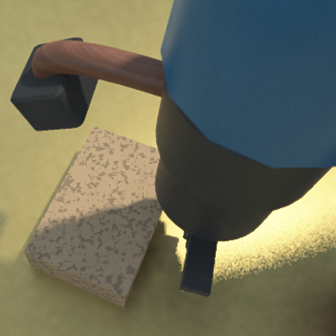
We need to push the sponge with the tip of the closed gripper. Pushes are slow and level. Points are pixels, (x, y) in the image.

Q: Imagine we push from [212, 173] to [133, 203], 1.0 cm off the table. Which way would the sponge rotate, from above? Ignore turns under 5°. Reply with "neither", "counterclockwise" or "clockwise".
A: counterclockwise
